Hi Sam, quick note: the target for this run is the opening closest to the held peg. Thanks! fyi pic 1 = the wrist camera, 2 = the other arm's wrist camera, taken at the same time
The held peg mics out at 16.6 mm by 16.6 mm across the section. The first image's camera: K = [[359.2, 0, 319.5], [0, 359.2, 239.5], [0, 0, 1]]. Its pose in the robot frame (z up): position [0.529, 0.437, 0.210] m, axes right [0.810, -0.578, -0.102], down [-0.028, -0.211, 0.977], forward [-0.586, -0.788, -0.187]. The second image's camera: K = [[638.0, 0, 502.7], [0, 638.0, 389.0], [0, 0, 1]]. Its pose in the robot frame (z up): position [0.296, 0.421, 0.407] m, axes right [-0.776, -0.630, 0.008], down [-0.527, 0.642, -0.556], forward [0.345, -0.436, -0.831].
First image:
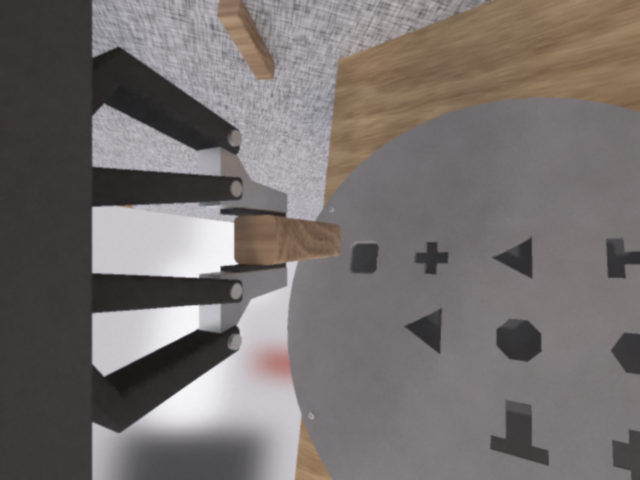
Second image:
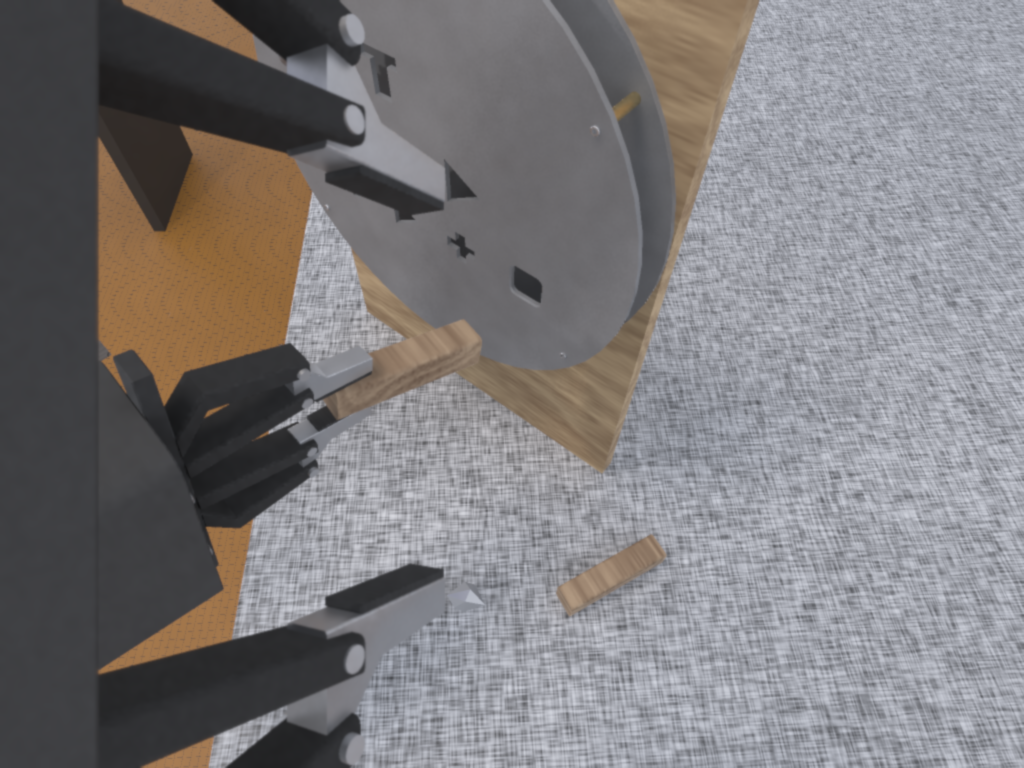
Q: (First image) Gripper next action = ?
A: Swing the held peg's back end 7.0 degrees up in the image and 18.3 degrees away from the camera, pivoting on its tip. Shift the held peg 1.8 mm down in the image and 0.7 mm towards the camera. Then slide it straight in.
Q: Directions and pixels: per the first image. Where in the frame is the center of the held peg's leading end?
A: (325, 239)
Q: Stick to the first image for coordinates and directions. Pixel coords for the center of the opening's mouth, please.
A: (363, 257)
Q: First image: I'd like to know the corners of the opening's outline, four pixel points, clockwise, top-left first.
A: (351, 242), (378, 242), (375, 272), (349, 271)
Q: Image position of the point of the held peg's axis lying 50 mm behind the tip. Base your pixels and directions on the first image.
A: (281, 239)
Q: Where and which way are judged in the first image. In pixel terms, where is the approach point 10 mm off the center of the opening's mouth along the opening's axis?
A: (355, 254)
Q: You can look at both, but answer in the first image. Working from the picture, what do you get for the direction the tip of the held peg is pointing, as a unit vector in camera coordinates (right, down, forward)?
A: [0.36, 0.00, 0.93]
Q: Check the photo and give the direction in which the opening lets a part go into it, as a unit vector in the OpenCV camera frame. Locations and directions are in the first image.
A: [0.58, 0.21, 0.79]
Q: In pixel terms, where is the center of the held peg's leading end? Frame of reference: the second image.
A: (470, 341)
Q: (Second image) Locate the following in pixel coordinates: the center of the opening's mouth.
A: (525, 286)
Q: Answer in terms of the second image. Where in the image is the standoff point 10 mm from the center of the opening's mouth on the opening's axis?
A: (512, 298)
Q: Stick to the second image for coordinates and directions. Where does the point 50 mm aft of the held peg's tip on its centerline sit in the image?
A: (373, 378)
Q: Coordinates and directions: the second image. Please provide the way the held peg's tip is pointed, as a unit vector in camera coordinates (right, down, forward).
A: [0.79, -0.35, 0.50]
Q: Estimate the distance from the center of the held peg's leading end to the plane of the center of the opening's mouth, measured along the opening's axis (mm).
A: 41.5 mm
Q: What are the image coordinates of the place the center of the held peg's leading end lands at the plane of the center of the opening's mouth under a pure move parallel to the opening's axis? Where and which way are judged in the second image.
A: (525, 289)
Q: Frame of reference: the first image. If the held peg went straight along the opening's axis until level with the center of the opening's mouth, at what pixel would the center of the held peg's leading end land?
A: (363, 254)
